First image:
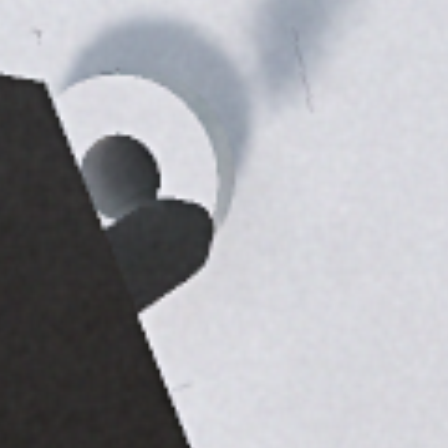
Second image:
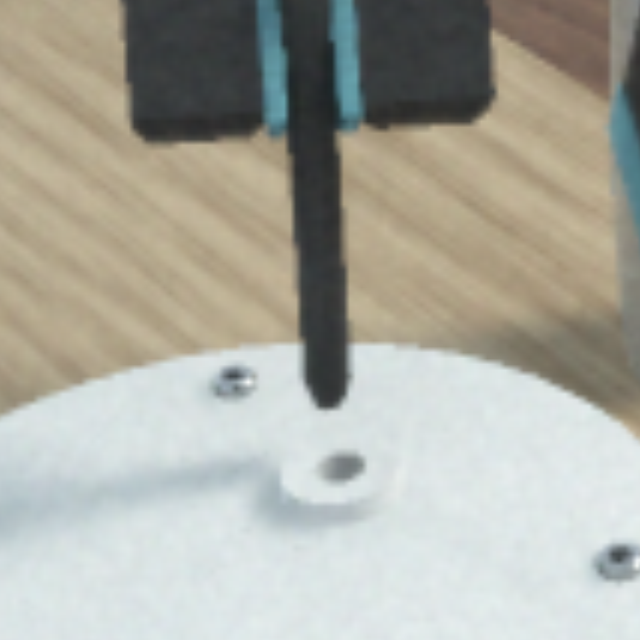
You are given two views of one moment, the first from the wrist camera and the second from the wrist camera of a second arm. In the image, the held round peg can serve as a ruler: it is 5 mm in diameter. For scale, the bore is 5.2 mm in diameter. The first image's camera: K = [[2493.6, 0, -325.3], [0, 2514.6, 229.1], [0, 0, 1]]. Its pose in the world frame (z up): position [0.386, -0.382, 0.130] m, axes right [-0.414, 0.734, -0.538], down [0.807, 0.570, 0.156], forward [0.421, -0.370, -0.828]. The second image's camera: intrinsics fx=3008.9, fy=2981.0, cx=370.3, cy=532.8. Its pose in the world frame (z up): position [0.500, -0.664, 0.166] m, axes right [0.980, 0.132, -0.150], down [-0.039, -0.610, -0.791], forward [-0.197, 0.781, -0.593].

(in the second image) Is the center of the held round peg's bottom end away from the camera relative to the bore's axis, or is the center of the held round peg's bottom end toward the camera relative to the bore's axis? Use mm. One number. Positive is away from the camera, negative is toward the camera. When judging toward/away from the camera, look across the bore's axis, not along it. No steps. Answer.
6.4
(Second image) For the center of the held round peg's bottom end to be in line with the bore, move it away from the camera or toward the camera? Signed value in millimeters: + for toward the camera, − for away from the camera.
6.4
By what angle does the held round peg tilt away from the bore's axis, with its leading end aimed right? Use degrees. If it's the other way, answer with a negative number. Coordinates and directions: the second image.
-6
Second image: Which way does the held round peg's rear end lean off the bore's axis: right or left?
right
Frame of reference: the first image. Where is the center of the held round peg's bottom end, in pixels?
x=190, y=226
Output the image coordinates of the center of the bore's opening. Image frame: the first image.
x=119, y=177
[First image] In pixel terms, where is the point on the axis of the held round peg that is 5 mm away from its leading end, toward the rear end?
x=155, y=248
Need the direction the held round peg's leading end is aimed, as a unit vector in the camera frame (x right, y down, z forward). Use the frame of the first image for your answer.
[0.56, -0.26, 0.79]
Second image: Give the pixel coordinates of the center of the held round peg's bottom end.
x=328, y=402
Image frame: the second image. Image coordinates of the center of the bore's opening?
x=340, y=467
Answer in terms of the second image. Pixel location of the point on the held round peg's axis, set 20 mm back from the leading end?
x=318, y=235
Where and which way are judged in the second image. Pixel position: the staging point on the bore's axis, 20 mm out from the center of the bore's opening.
x=308, y=305
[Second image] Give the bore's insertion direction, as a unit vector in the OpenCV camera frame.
[0.15, 0.79, 0.59]
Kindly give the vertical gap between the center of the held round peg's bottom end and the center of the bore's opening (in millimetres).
3.9
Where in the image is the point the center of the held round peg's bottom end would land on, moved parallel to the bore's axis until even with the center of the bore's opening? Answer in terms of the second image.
x=334, y=433
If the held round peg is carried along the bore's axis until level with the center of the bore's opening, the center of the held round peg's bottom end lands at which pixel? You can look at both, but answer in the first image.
x=214, y=215
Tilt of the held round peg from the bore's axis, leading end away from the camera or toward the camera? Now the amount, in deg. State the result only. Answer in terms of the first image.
4° toward
